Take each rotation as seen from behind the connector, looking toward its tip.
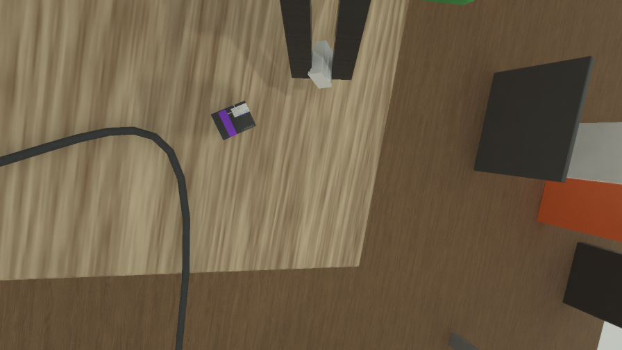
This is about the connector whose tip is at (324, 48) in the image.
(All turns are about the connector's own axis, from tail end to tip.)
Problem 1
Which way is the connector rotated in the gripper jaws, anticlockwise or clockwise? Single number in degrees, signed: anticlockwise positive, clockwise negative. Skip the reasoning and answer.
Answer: 25.3
